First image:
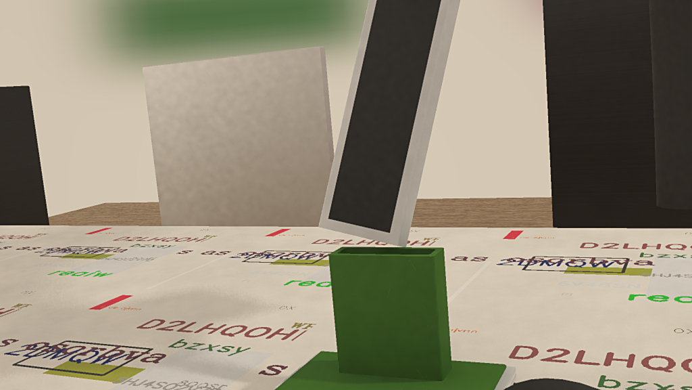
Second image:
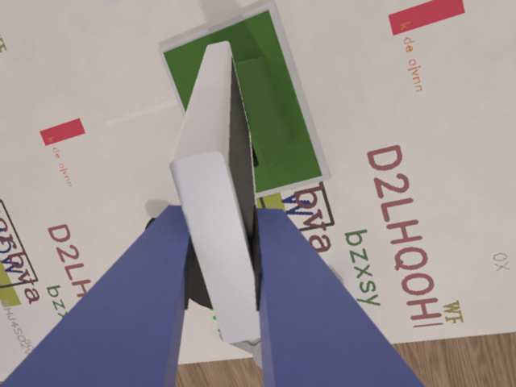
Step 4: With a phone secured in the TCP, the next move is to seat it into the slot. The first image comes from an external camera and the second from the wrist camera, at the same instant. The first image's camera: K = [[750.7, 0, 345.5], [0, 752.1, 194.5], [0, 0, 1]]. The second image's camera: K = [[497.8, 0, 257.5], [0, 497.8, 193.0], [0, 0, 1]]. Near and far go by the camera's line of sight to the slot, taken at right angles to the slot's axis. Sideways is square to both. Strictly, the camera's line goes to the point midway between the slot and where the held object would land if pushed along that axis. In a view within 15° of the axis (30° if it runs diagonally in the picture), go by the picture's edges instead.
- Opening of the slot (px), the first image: x=385, y=251
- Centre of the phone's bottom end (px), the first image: x=361, y=236
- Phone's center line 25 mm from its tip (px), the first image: x=372, y=186
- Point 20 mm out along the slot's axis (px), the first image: x=382, y=209
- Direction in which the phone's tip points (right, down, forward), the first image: [-0.22, 0.98, -0.02]
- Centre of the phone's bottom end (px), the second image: x=229, y=93
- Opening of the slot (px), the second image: x=233, y=123
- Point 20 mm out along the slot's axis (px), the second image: x=218, y=132
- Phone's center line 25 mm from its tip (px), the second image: x=228, y=108
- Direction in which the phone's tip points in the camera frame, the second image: [-0.04, -0.43, 0.90]
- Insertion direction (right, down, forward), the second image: [0.29, -0.32, 0.90]
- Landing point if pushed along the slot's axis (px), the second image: x=233, y=91
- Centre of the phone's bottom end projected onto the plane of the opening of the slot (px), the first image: x=362, y=248

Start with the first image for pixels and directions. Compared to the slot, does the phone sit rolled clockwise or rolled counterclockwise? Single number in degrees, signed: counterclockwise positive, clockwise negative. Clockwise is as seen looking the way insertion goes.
-8.9

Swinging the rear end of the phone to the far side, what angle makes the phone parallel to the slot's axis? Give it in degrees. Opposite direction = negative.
-10.3

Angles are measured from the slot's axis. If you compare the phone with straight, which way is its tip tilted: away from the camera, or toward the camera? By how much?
Toward the camera, 10.3 degrees

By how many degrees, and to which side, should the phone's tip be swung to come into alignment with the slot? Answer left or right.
17.2 degrees, right

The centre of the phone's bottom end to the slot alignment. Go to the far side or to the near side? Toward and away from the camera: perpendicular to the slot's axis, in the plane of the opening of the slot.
Near side

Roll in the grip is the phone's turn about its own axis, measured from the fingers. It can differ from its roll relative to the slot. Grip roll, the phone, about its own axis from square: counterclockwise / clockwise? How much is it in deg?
15.3 degrees counterclockwise

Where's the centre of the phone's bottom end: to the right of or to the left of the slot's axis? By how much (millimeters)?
10.9 mm left
